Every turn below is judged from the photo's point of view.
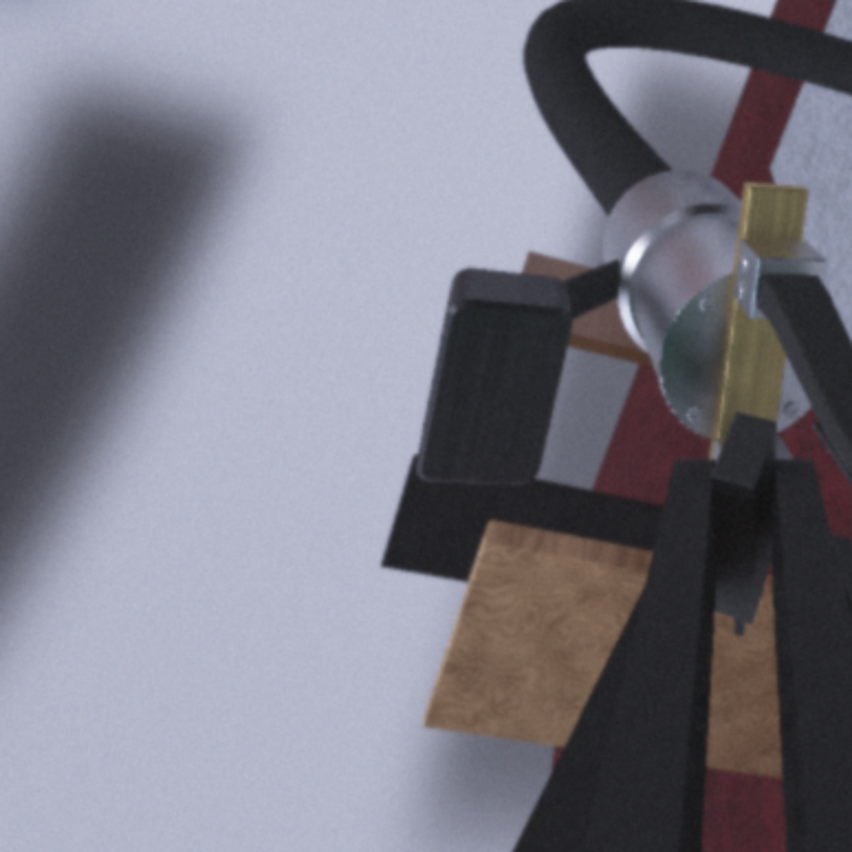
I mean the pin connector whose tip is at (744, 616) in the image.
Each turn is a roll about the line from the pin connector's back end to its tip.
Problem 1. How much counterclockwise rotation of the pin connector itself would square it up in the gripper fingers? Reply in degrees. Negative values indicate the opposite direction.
18

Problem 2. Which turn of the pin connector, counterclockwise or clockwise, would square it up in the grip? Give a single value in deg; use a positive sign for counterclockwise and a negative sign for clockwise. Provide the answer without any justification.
18
